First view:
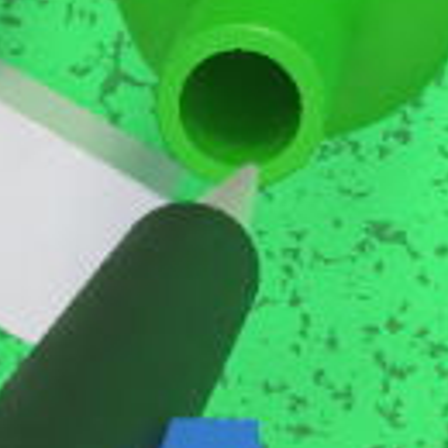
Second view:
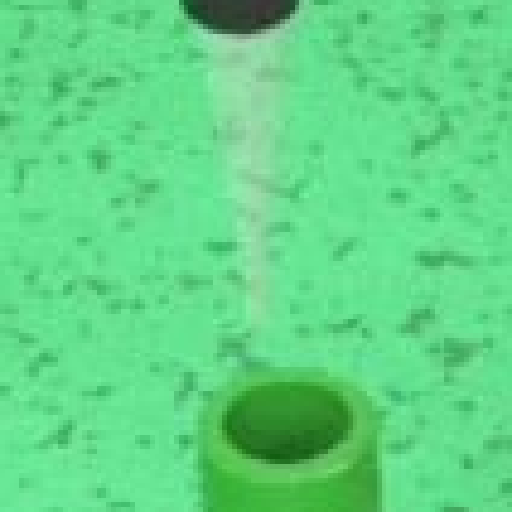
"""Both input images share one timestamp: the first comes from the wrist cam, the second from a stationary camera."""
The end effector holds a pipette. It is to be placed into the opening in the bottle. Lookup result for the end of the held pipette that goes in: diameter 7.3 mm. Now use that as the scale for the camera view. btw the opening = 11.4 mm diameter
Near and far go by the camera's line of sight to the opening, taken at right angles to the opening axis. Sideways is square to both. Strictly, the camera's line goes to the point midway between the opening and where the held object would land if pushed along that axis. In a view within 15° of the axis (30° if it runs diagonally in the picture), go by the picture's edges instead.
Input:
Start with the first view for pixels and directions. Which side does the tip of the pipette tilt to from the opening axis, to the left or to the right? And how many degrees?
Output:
right, 3 degrees
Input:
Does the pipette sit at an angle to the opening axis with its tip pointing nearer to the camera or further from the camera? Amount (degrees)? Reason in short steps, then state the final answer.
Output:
If it were straight, the pipette would be seen about 20° from end-on
It's seen about 12° from end-on
Its back end leans 20 - 12 = 8° nearer to the camera, so its tip points further from the camera
=> further, 8 degrees
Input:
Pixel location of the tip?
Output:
(251, 171)
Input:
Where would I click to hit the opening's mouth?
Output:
(240, 108)
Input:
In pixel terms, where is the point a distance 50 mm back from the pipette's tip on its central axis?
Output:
(163, 312)
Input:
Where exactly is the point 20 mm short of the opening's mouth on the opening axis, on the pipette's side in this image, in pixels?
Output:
(213, 180)
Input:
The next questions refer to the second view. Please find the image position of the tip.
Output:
(256, 318)
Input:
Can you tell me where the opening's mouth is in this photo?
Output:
(286, 421)
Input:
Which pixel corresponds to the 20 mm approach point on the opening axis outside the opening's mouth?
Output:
(275, 240)
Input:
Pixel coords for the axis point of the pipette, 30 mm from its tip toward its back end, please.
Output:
(244, 70)
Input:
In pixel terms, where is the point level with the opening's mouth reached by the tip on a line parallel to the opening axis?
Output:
(262, 403)
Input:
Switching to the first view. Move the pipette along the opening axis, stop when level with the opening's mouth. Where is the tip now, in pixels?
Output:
(262, 138)
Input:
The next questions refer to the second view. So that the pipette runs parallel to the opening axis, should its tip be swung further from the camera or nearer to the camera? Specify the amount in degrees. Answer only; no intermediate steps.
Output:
nearer, 8 degrees
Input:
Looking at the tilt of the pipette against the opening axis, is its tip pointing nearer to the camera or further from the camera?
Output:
further
